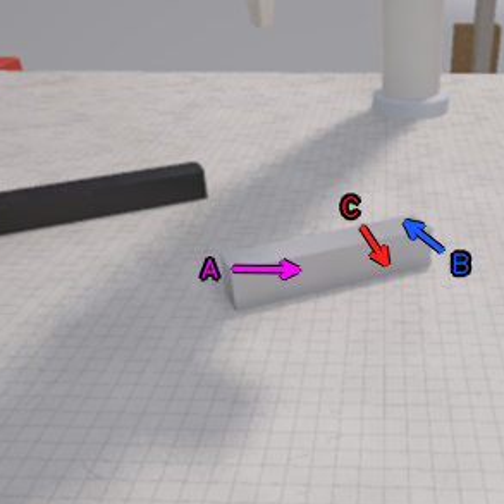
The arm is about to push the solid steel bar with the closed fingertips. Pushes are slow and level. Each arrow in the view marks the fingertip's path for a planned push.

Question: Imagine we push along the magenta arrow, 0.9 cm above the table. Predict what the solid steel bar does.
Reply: It slides, and turns counterclockwise by about 10° (seen from above).
